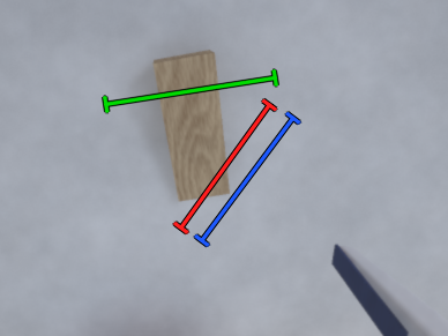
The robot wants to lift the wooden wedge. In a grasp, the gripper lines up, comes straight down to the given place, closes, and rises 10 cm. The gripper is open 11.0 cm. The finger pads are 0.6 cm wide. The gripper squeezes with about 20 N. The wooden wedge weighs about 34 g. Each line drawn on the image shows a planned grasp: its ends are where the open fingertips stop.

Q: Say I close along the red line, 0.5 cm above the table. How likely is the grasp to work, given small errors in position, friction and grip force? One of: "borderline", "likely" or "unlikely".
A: unlikely
